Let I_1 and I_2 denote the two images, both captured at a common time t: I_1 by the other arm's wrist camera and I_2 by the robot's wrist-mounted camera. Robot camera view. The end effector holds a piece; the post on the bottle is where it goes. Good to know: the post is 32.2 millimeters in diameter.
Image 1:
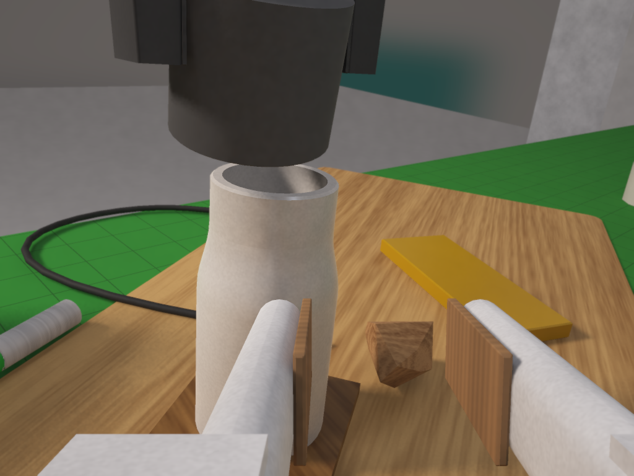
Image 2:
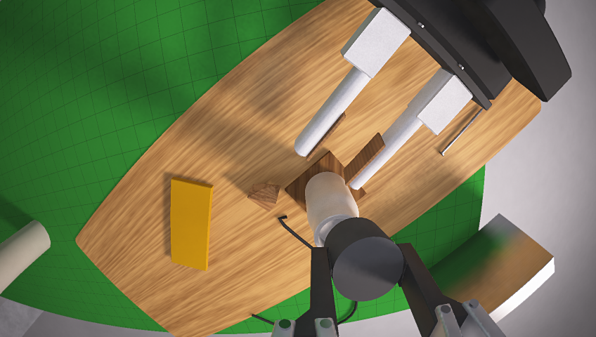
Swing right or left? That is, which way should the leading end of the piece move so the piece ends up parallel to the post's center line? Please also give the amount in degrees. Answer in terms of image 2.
right, 5°
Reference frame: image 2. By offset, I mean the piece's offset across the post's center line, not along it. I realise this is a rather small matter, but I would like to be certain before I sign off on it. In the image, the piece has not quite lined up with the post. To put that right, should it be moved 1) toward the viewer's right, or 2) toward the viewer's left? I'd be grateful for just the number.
2
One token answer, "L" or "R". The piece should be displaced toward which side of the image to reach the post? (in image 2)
L
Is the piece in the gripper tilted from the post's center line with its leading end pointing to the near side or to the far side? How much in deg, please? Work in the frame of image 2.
far side, 9°
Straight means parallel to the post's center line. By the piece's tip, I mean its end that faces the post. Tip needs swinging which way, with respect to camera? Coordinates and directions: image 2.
Toward the camera.
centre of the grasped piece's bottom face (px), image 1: [250, 132]
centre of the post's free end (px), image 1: [275, 176]
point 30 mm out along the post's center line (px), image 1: [283, 51]
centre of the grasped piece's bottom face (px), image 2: [354, 246]
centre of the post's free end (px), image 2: [339, 236]
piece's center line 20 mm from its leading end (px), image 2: [363, 260]
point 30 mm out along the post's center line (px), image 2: [346, 265]
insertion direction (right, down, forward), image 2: [-0.01, -0.30, 0.95]
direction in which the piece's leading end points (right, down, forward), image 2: [-0.05, -0.13, 0.99]
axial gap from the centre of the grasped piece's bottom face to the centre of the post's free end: 11.6 mm
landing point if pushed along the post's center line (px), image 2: [350, 236]
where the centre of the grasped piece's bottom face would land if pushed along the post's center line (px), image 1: [248, 179]
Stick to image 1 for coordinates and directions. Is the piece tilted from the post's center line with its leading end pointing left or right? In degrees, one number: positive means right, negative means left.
-3
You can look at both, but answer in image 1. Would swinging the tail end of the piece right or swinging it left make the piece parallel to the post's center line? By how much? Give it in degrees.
left, 3°
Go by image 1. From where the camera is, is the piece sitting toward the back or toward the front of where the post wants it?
front
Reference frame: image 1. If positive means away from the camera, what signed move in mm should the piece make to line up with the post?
+3.8 mm
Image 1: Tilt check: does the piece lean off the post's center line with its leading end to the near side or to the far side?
far side
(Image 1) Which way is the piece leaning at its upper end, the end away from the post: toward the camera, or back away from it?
Toward the camera
